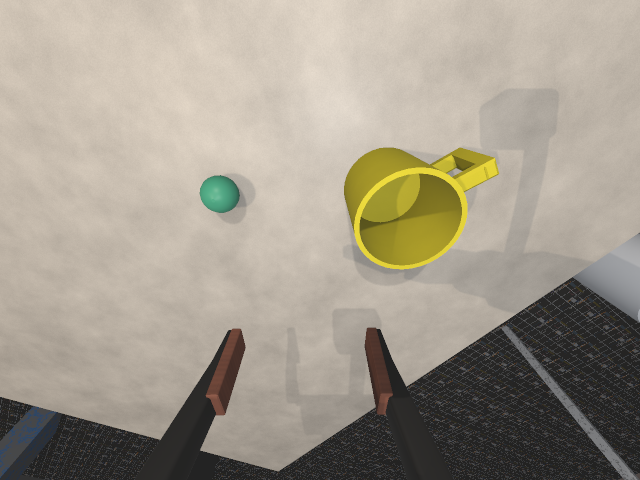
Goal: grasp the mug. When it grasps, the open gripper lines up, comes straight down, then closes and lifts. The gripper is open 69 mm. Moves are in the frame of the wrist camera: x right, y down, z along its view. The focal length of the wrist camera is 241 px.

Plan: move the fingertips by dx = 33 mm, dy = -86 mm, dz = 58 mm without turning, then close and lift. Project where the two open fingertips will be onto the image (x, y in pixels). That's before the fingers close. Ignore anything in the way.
[307, 202] and [392, 201]

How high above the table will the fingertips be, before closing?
35 mm

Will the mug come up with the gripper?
Yes.

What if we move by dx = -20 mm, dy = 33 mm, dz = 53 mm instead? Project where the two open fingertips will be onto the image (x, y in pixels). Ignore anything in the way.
[239, 352] and [326, 351]

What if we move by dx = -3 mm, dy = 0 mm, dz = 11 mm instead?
[244, 330] and [356, 329]
